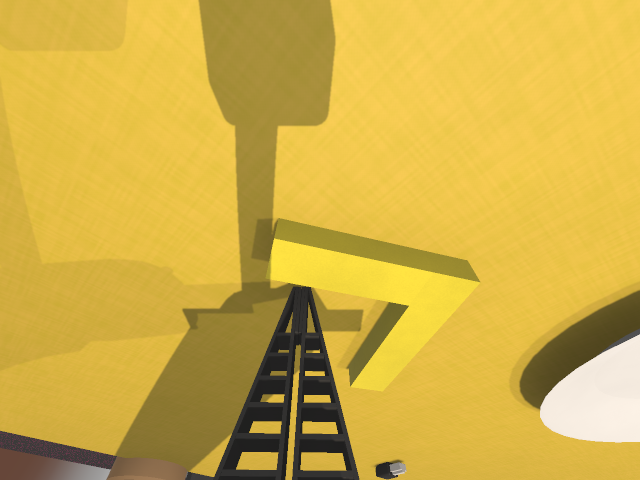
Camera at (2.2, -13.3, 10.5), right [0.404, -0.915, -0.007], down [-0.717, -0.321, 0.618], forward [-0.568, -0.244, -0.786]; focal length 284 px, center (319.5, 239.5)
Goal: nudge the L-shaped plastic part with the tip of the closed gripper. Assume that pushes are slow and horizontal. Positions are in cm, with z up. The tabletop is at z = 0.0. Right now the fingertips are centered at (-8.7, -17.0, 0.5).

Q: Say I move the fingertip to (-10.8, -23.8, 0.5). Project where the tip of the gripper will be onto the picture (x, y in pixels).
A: (390, 343)

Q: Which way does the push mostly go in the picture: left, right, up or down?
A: right

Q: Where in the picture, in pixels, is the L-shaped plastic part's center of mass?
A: (382, 310)

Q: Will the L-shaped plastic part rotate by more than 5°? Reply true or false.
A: true

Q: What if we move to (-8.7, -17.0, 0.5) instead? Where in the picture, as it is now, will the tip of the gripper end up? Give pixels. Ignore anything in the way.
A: (301, 293)
